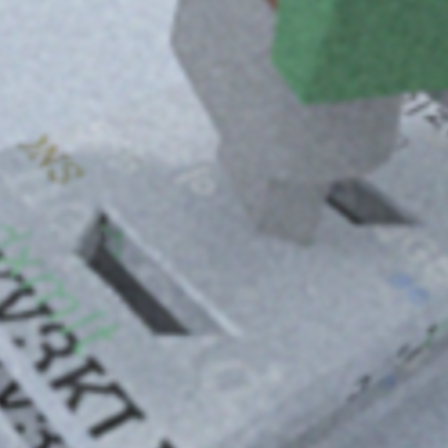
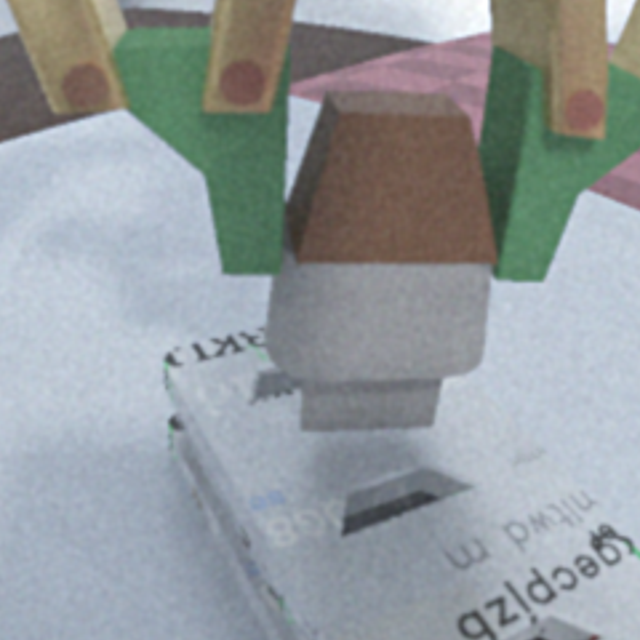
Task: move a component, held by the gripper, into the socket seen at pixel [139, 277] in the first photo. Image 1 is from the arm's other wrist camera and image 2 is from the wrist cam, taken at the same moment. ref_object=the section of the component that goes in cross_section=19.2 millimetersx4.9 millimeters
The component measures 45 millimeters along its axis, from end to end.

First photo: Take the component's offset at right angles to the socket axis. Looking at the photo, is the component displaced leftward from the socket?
No
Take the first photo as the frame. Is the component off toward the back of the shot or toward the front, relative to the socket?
Toward the back
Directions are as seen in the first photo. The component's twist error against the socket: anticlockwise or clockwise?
The twist error is clockwise.
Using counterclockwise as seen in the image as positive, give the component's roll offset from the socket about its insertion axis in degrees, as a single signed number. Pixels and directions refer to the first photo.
-21
